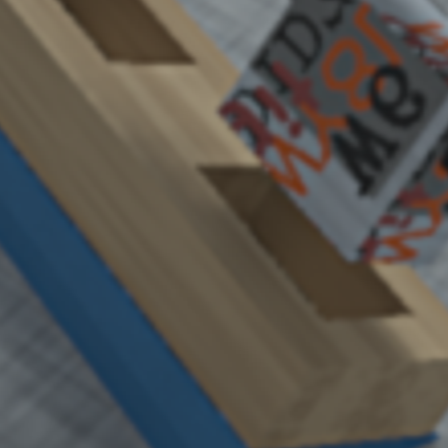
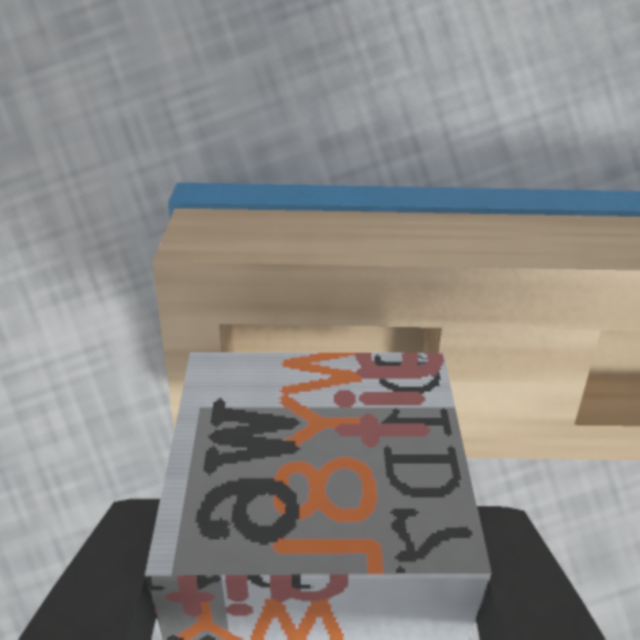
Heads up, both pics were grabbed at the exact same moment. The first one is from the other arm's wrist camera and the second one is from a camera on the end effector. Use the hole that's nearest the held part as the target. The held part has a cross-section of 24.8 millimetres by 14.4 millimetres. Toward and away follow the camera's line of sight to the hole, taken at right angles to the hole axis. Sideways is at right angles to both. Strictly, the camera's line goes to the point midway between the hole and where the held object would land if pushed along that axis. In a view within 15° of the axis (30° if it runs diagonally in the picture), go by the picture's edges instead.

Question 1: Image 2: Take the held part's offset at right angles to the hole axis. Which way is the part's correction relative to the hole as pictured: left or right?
Right

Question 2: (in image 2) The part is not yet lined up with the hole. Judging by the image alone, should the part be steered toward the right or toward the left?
Toward the right

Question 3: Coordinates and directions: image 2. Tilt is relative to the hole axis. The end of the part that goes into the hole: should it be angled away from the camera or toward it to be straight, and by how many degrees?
Away from the camera, 6°

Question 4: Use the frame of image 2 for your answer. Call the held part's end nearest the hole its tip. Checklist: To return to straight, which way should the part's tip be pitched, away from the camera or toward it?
The tip should be pitched 6° away from the camera.

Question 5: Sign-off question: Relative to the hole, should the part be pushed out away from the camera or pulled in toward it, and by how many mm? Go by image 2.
Out away from the camera, 4.7 mm

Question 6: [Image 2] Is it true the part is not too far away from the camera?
Yes

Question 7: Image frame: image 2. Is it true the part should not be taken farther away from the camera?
No
